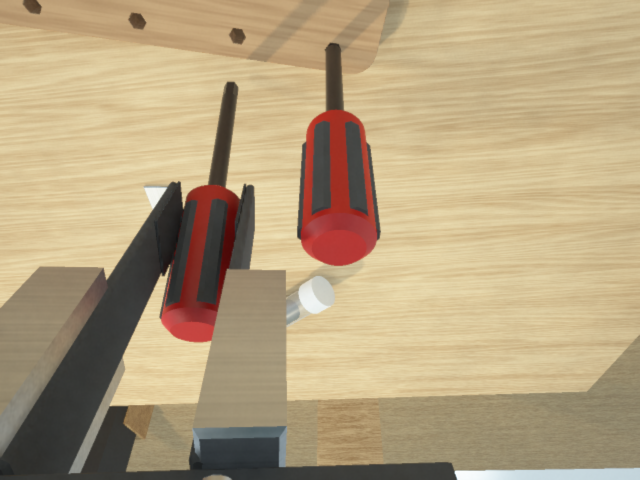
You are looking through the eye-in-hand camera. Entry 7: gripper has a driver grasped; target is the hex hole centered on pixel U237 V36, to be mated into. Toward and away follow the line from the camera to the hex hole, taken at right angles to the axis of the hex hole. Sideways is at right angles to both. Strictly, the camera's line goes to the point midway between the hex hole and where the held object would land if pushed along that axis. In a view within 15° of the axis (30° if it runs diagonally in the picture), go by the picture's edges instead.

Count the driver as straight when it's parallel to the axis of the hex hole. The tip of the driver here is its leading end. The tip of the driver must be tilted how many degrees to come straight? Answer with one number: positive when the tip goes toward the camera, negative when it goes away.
-4°
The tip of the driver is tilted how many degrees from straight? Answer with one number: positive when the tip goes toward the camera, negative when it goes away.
+4°
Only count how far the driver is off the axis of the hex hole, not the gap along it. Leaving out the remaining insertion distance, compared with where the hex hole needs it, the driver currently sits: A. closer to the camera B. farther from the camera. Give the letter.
B
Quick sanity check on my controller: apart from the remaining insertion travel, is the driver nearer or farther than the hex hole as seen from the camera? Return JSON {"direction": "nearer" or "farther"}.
{"direction": "farther"}
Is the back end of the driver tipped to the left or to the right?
right
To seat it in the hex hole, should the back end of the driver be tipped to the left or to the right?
left
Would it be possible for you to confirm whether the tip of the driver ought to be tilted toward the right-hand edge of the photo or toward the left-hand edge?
It ought to be tilted toward the right-hand edge.
